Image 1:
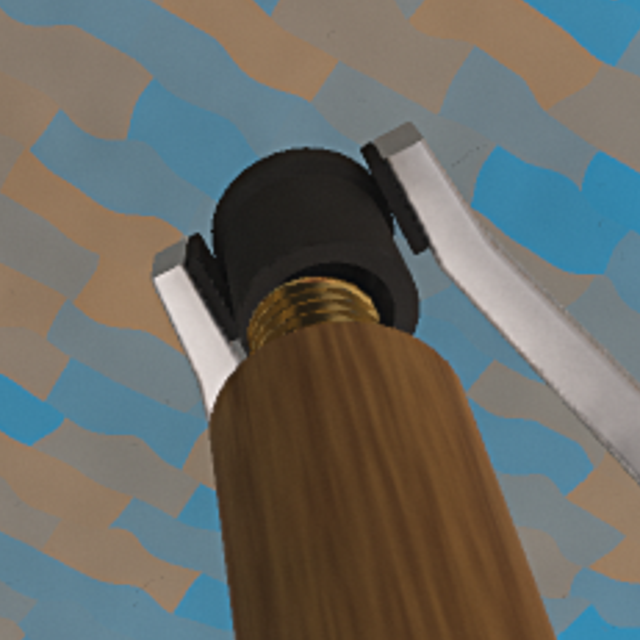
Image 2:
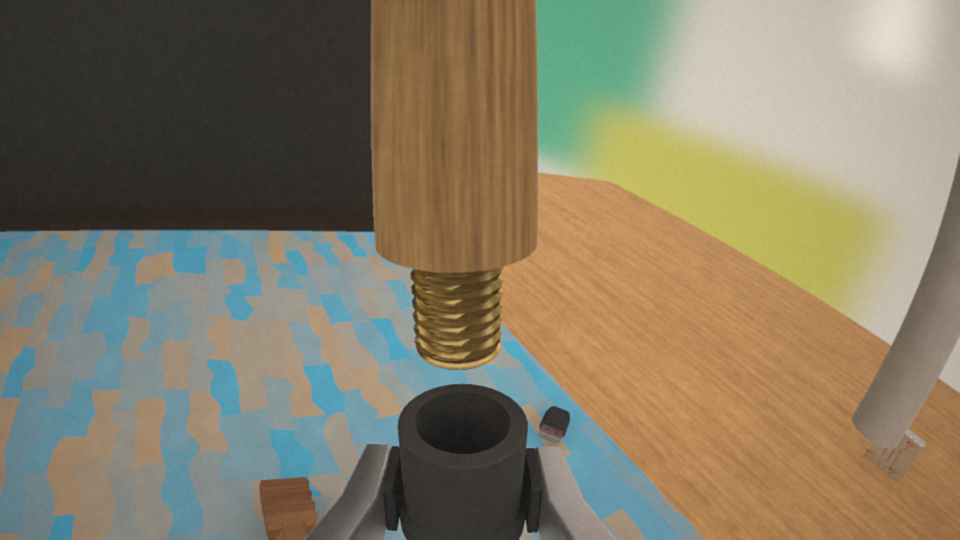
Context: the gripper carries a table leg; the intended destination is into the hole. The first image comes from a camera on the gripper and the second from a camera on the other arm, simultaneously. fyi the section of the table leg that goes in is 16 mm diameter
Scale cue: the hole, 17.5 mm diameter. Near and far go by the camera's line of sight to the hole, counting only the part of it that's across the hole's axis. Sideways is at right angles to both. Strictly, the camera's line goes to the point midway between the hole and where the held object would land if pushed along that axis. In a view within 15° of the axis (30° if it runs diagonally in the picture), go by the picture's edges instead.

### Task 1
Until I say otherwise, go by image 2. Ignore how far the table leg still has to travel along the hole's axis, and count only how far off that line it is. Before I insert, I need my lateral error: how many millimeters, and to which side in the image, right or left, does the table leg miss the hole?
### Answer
0.8 mm, left
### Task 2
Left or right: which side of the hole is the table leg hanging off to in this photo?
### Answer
left
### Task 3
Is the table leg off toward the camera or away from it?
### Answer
away
